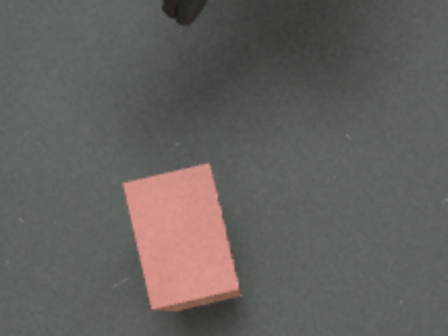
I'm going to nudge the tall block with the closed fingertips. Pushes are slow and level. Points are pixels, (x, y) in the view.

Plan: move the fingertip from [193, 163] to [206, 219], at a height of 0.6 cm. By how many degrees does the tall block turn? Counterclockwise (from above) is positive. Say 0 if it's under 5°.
-13
